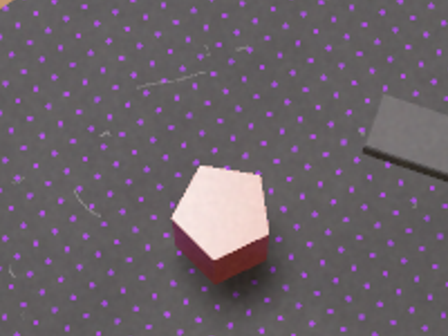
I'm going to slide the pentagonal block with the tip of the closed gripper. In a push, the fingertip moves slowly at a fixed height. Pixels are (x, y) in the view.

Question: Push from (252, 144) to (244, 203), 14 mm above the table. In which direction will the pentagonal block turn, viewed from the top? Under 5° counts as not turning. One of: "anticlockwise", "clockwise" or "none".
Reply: clockwise
